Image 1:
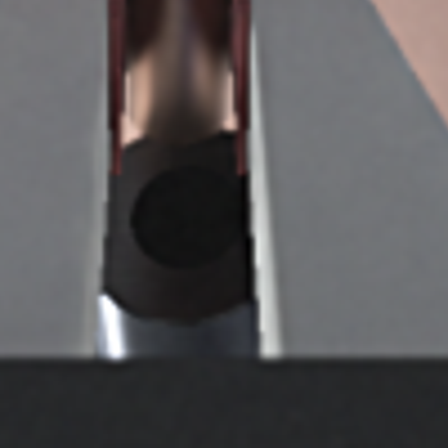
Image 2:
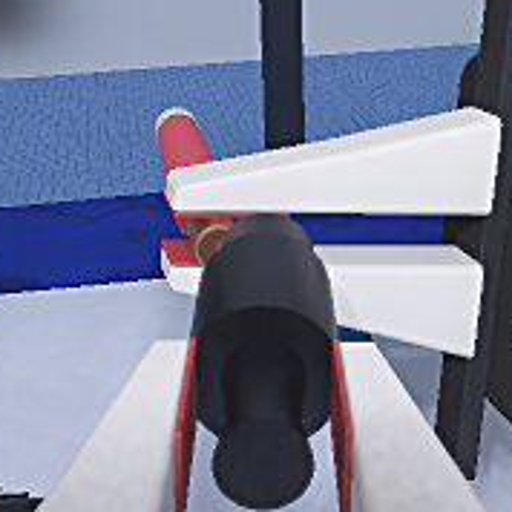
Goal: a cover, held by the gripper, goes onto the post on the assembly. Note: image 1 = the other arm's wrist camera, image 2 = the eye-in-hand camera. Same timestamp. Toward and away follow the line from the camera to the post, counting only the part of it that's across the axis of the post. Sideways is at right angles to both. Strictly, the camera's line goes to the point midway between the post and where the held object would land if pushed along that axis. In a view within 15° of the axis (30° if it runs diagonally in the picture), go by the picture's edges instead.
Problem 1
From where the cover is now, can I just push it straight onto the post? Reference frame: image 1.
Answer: Not yet. Tilt the cover's rear end 5° to the left and 9° toward the viewer, pivoting on its leading end. Move the cover 0.8 mm to the left and 9.1 mm away from the viewer. Then slide it straight on.
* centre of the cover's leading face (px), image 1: (186, 215)
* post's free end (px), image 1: (178, 112)
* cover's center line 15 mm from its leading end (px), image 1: (200, 321)
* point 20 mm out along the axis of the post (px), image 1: (178, 277)
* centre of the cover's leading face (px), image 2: (265, 258)
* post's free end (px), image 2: (218, 249)
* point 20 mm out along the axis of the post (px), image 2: (231, 283)
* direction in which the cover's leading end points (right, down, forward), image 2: [-0.01, -0.23, 0.97]
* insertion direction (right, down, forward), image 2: [-0.18, -0.16, 0.97]
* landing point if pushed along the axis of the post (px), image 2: (262, 253)
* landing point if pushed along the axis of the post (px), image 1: (186, 186)

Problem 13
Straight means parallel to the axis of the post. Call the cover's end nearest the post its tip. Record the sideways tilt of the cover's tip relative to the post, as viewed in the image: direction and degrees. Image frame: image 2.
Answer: Right, 10°
